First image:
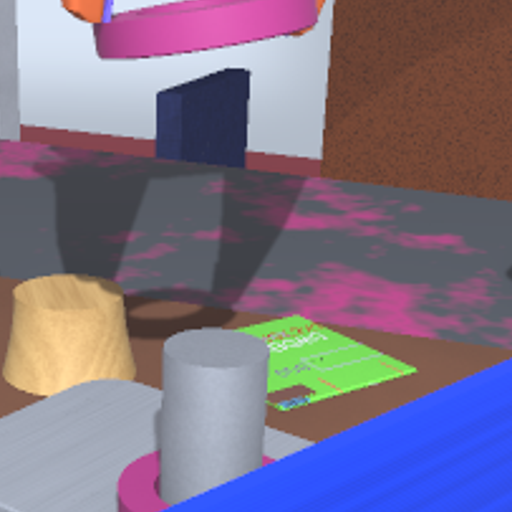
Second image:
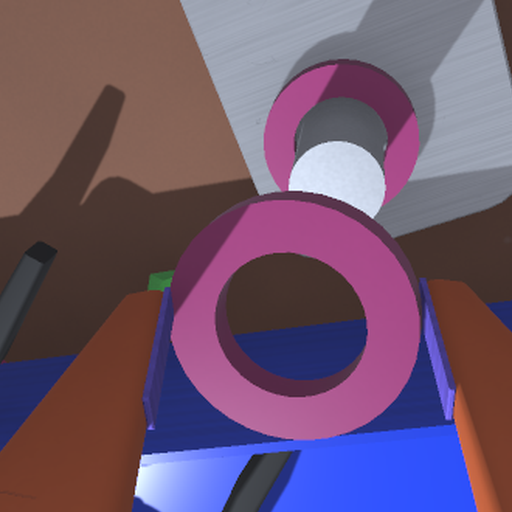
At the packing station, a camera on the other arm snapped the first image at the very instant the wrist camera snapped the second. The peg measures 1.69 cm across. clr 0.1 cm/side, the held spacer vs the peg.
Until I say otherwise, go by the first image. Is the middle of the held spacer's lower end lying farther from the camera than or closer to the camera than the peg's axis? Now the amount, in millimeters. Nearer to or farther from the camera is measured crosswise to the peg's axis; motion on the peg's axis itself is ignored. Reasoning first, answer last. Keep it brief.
The first image: leading end at (207, 39), peg at (216, 347)
The second image: leading end at (297, 313), peg at (336, 188)
Let g be the gap along the axis, d the offset away from the first image's camera, and s the offset to the right in the first image
s ≈ -3.3 mm
In the first image it looks 43.0 mm out along the axis: 0.93 g + 0.37 d = 43.0
In the second image it looks 15.7 mm out along the axis: 0.35 g - 0.8 d + 0.48 s = 15.7
Solving: g = 46.7 mm, d = -1.2 mm
Final answer: closer, 1.2 mm

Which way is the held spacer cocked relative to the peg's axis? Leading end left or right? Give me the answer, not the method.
right
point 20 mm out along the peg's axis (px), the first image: (222, 224)
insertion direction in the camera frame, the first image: [-0.03, 0.91, 0.41]
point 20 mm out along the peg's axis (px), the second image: (332, 234)
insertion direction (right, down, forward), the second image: [0.09, -0.53, 0.84]
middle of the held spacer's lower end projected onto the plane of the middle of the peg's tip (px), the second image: (317, 184)
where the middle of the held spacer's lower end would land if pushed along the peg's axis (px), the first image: (195, 349)

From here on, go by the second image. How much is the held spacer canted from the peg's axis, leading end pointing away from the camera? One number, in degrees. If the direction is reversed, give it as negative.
7

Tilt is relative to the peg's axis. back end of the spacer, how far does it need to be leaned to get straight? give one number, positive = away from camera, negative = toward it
+7°
